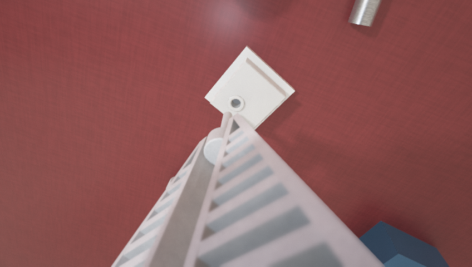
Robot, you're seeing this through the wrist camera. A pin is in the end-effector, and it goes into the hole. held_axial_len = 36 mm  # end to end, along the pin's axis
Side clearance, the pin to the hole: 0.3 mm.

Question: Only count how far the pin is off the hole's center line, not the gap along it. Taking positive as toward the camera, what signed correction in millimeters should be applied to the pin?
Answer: +5.0 mm

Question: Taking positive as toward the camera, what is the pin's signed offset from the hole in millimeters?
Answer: -5.0 mm

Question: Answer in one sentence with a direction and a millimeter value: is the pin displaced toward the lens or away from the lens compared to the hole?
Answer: It is displaced 5.0 mm away from the lens.

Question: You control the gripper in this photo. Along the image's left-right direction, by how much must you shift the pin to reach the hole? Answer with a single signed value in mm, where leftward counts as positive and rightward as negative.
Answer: -2.1 mm

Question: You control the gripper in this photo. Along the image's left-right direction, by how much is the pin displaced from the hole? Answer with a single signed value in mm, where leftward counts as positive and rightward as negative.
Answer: +2.1 mm

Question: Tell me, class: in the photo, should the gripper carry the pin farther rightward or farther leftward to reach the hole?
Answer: It should carry it farther rightward.

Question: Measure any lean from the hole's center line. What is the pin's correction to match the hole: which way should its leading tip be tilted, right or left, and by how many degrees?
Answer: Right, 4.2 degrees
